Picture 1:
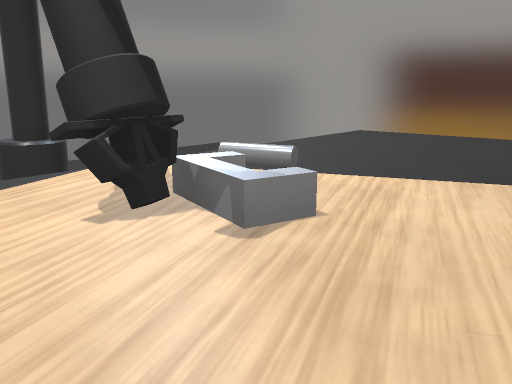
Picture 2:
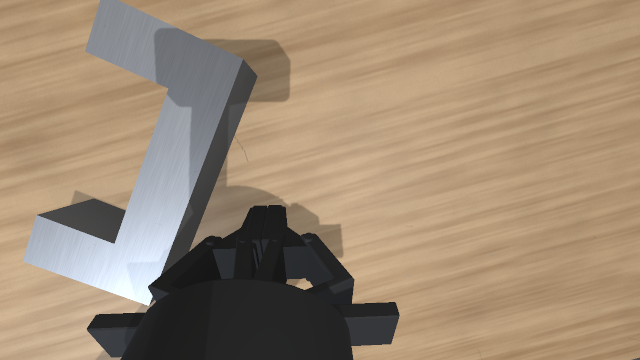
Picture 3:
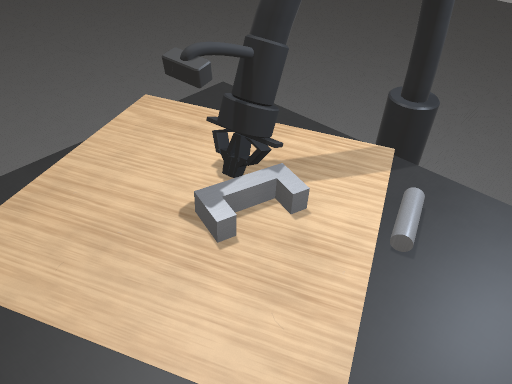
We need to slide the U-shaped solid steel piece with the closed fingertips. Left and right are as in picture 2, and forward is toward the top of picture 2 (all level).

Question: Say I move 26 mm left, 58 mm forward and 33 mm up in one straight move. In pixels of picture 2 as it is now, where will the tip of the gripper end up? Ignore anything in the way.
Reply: [190, 114]

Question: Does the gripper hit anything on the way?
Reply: Yes
